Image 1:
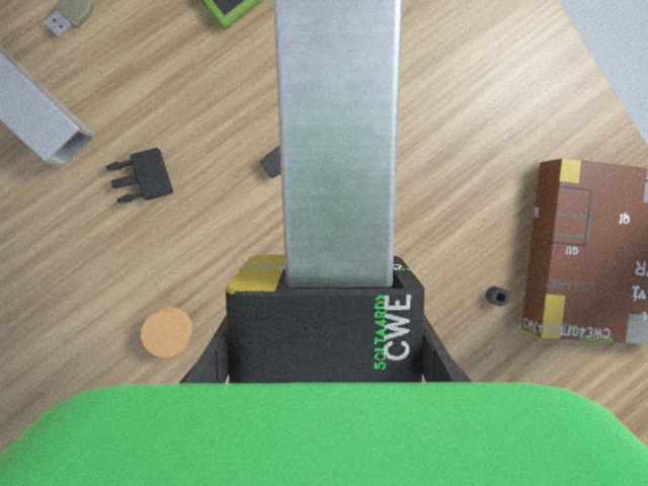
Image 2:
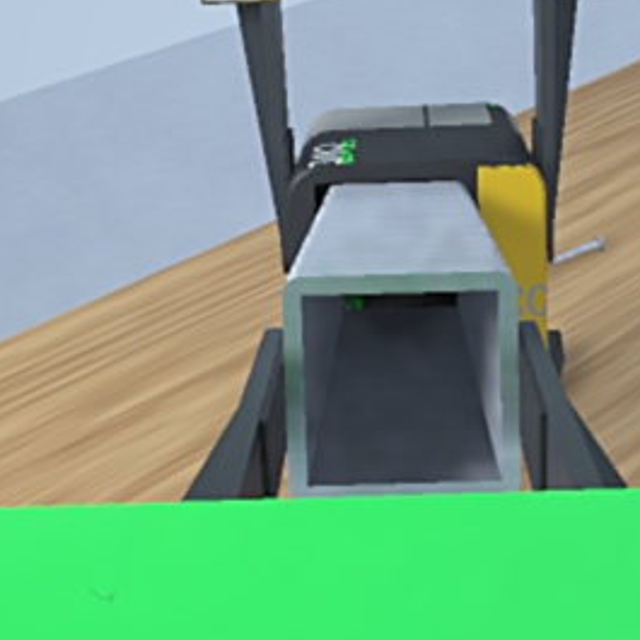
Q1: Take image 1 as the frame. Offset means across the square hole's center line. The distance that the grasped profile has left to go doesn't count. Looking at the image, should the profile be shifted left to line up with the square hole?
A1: No
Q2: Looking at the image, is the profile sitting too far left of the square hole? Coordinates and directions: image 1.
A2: Yes
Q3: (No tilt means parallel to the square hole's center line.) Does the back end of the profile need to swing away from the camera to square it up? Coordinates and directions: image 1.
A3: Yes
